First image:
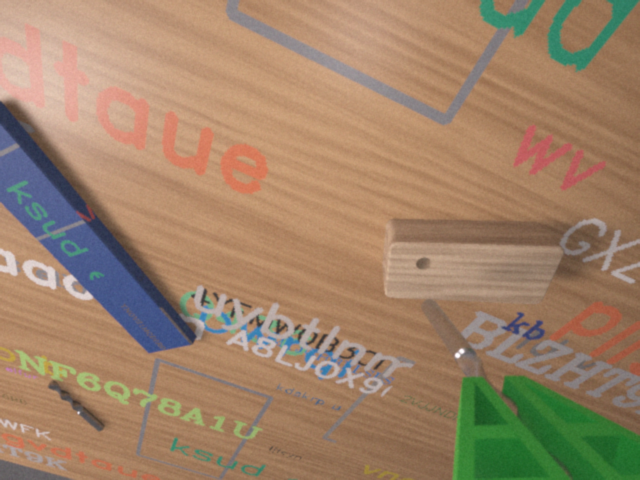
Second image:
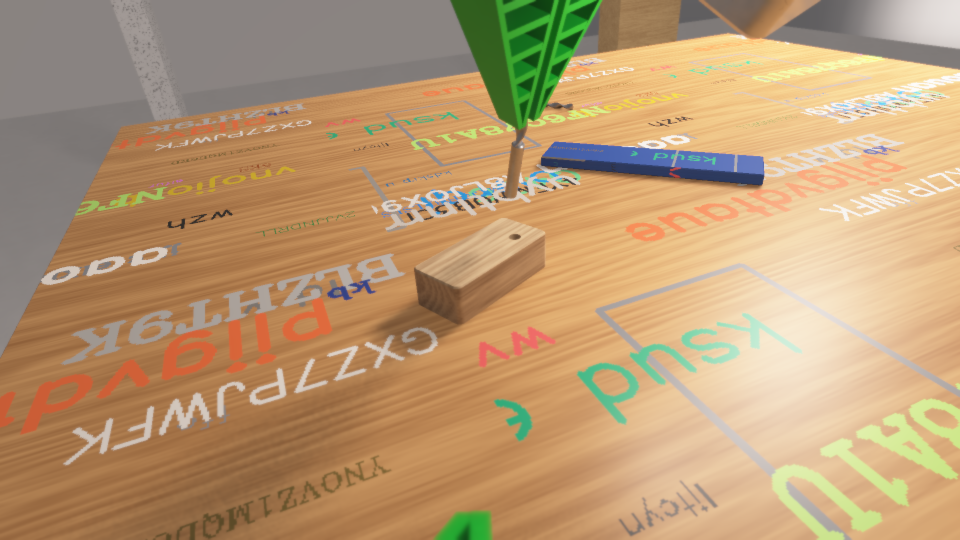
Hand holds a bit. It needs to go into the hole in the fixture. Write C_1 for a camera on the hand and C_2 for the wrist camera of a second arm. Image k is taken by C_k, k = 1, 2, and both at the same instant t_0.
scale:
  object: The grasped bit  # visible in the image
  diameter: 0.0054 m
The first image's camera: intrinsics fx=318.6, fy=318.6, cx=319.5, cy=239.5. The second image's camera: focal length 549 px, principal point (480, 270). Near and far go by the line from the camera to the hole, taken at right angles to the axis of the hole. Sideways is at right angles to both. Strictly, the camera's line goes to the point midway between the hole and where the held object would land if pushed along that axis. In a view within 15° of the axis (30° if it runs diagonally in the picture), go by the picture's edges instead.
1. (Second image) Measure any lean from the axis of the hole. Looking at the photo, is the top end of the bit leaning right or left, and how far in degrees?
Right, 8°
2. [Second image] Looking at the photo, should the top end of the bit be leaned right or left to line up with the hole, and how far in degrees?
Left, 8°
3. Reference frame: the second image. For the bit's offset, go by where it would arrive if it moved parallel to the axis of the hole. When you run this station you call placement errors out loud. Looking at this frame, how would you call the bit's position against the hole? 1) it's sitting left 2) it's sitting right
1
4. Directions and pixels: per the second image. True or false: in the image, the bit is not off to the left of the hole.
False
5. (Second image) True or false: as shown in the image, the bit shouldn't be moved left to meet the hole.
True
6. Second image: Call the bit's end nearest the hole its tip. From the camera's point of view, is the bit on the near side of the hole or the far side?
The far side.
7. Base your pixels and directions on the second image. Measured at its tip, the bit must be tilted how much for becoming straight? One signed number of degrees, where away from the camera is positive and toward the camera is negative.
-16°
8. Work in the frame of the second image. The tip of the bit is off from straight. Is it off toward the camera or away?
away
